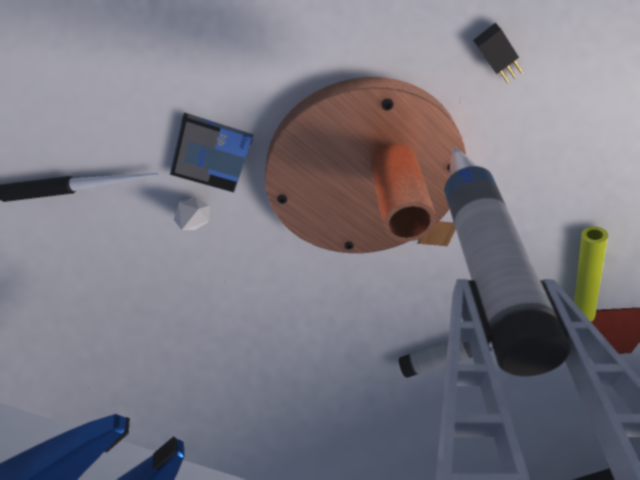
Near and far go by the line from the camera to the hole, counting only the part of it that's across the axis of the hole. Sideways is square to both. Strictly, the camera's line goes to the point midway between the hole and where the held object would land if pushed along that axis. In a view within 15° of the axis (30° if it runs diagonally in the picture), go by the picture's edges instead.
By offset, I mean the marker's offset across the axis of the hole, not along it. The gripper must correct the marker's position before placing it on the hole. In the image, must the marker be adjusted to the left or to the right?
To the left

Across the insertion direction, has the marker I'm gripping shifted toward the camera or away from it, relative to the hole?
It has shifted toward the camera.

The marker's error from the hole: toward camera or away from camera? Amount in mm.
Toward camera, 29.7 mm.

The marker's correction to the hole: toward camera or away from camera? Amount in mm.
Away from camera, 29.7 mm.

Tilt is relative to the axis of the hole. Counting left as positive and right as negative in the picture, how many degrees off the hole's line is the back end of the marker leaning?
2.3°

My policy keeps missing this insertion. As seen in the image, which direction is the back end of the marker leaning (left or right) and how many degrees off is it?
Left, 2.3 degrees

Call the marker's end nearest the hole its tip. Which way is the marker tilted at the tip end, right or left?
Right
